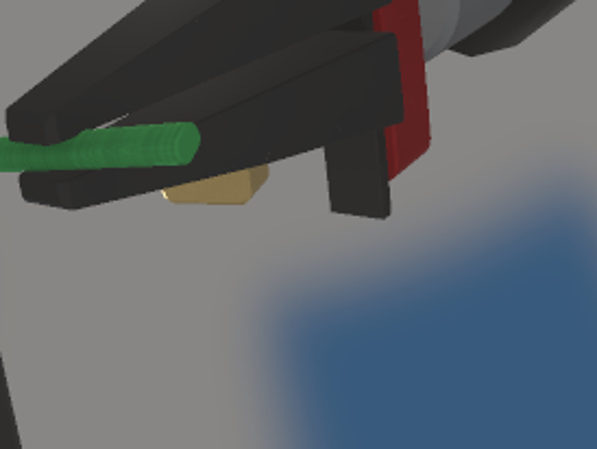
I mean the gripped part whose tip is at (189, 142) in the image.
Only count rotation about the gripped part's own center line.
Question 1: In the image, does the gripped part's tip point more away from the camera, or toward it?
Toward
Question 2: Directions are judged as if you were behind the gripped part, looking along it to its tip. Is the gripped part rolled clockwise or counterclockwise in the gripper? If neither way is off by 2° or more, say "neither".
Clockwise
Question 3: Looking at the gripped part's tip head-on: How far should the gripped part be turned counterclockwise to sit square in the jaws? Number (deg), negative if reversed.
-28
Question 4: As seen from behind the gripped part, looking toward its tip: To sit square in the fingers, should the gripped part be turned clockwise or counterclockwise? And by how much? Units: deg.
Counterclockwise, 28°
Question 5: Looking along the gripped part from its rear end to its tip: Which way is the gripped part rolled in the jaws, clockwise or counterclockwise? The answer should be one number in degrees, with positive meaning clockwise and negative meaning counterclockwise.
28
